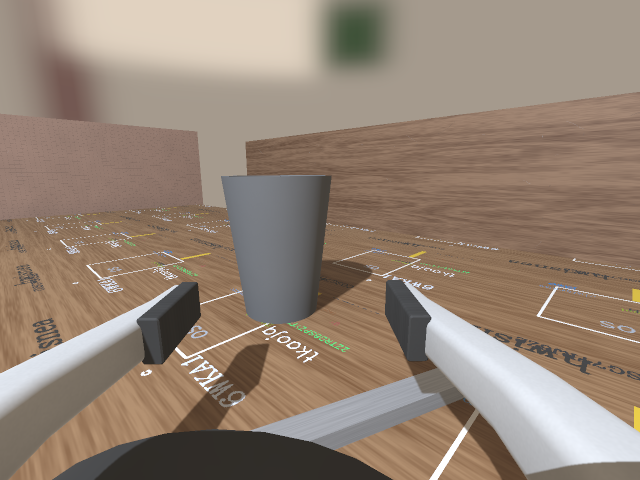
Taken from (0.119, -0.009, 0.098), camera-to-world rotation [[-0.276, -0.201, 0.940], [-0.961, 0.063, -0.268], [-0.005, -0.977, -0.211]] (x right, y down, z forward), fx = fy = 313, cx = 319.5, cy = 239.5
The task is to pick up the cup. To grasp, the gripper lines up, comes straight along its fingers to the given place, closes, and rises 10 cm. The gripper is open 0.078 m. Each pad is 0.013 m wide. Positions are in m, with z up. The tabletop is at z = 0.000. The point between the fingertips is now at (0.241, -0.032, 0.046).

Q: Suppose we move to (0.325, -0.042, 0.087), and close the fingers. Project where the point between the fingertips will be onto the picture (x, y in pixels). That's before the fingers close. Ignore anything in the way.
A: (281, 189)

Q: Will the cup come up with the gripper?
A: Yes

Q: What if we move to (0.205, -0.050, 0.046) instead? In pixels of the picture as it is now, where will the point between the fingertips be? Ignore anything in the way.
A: (367, 334)

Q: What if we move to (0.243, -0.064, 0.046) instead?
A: (360, 289)
